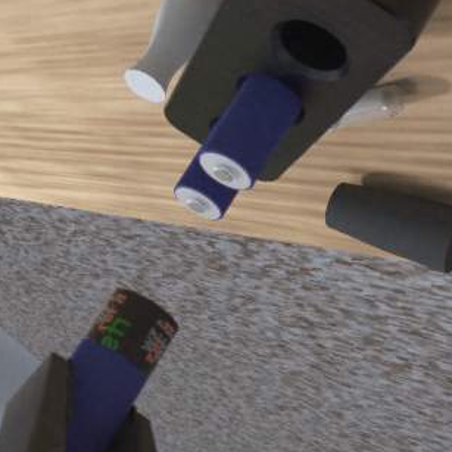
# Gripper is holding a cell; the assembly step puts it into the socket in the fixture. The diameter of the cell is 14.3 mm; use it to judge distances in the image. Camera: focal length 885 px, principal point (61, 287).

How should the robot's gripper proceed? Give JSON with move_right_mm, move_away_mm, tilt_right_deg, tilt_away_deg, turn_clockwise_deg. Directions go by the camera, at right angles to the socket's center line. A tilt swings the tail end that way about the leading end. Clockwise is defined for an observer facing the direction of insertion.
{"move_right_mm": 0.0, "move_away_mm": 0.0, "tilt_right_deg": 0, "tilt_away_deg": 0, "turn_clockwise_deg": 0}
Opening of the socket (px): (309, 51)
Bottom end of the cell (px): (146, 308)
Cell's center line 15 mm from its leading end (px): (104, 374)
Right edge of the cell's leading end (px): (179, 328)
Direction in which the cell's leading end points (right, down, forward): [0.54, -0.81, 0.24]
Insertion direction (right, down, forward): [0.54, -0.81, 0.23]
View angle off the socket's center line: 56.2°
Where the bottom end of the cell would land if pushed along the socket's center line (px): (309, 51)
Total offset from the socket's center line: 0 mm
